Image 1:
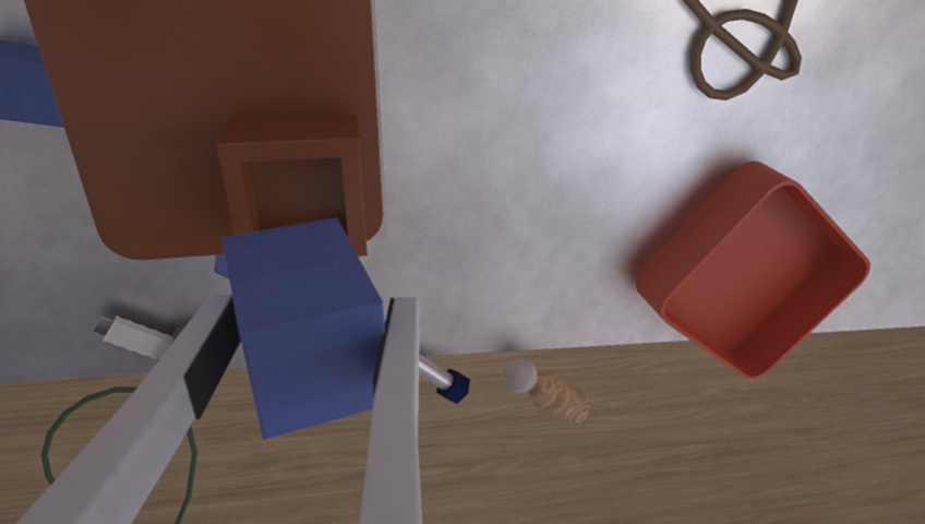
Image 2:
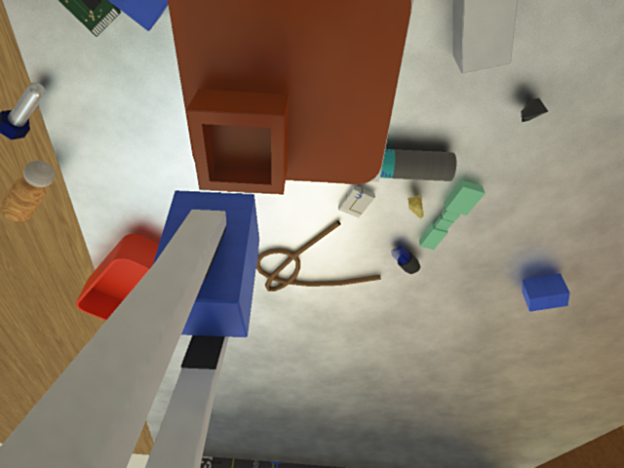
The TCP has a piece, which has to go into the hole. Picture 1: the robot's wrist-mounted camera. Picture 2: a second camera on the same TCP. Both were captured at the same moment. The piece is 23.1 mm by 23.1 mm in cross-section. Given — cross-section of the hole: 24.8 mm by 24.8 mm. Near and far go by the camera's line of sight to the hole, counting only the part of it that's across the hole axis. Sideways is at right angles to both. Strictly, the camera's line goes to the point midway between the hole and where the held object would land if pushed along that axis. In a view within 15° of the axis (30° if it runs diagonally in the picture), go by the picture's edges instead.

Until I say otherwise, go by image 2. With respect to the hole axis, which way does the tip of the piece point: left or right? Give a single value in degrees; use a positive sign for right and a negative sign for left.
-4
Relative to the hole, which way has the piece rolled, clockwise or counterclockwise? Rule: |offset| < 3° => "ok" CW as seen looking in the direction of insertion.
ok
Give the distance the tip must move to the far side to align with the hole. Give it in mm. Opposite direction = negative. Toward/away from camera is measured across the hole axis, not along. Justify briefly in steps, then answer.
Image 2: tip at [220, 215], hole at [238, 156]
Image 1: tip at [288, 274], hole at [297, 204]
Let g be the gap along the axis, d the offset away from image 2's camera, and s the offset to the right in image 2
s ≈ 0.0 mm
In image 2 it looks 19.2 mm out along the axis: 0.54 g + 0.84 d = 19.2
In image 1 it looks 0.1 mm across the axis (right is positive): 1.0 d + 0.08 s = 0.1
Solving: g = 35.4 mm, d = 0.1 mm
Answer: -0.1
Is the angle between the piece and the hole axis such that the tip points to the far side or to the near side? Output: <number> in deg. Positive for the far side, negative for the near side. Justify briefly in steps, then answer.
If it were straight, the piece would be seen about 41° from end-on
It's seen about 53° from end-on
Its back end leans 53 - 41 = 12° to the far side, so its tip points to the near side
Answer: -12
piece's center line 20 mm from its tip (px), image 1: [305, 324]
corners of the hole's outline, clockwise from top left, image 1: [240, 162], [341, 157], [348, 242], [255, 248]
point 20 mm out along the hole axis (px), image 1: [292, 240]
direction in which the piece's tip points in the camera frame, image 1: [-0.39, -0.46, 0.80]
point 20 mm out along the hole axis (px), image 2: [229, 186]
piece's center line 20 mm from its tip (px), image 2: [209, 270]
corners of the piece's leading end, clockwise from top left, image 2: [177, 190], [252, 193], [258, 236], [192, 233]
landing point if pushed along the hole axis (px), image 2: [238, 156]
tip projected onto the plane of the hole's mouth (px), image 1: [297, 204]
